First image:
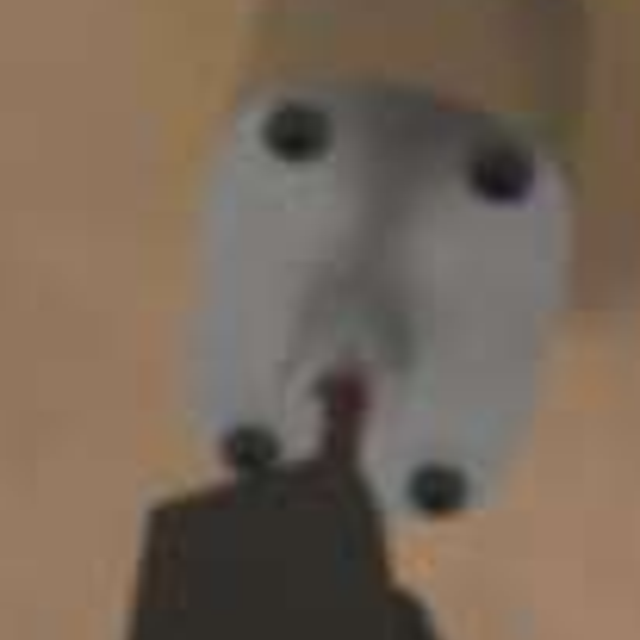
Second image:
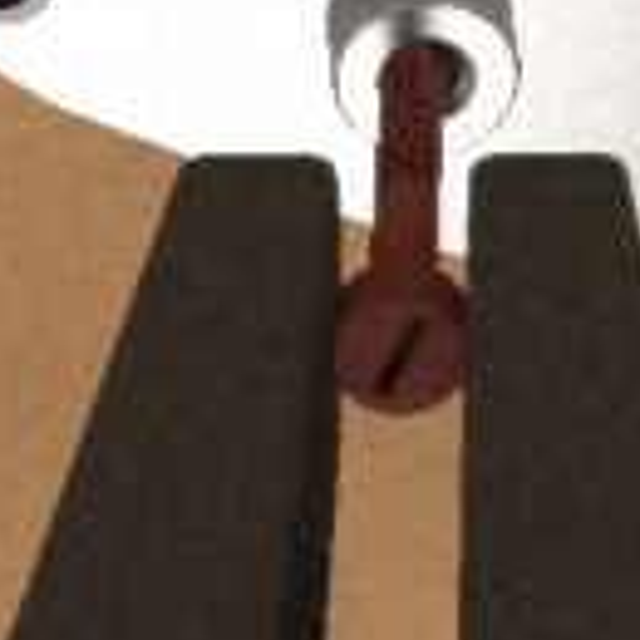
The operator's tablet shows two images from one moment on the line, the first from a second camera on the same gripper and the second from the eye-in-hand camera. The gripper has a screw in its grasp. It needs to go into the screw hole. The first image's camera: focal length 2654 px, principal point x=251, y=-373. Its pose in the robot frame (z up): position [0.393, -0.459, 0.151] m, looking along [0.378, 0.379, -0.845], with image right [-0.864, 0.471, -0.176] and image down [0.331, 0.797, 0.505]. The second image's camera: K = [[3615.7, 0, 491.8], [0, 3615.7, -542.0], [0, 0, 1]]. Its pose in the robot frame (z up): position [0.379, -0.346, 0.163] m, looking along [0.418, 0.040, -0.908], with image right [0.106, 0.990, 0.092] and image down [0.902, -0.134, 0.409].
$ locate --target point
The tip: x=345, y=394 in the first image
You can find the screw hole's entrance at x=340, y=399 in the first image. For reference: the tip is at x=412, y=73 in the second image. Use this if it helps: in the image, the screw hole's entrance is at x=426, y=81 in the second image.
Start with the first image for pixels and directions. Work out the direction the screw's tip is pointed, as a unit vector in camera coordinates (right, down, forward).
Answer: [0.11, -0.40, 0.91]

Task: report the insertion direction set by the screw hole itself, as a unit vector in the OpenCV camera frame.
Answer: [0.18, -0.51, 0.84]

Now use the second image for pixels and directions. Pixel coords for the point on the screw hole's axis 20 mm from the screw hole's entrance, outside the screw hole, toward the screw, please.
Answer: x=464, y=359

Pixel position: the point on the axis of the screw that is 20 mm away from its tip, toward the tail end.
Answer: x=402, y=307

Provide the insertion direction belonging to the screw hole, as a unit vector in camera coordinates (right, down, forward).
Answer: [-0.09, -0.41, 0.91]

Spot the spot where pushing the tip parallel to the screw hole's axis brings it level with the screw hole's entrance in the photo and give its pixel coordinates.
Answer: x=411, y=69

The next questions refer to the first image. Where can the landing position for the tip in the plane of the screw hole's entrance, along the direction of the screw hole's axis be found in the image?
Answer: x=346, y=391

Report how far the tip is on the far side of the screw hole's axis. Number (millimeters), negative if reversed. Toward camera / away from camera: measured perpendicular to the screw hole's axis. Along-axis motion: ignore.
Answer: -0.9

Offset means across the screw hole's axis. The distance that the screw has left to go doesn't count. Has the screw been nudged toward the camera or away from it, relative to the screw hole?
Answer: Toward it

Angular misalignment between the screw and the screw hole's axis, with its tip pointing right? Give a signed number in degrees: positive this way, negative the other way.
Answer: -3

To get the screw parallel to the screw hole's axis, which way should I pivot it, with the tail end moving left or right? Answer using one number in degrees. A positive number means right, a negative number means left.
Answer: -3

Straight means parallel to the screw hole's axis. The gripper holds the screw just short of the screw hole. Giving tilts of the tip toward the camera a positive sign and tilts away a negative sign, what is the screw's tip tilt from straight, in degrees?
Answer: -8°

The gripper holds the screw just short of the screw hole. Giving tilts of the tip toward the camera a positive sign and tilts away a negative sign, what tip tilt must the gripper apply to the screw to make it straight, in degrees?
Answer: +8°

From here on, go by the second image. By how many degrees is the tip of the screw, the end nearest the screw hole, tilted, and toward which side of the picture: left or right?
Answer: 5° to the right

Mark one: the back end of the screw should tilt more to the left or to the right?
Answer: right
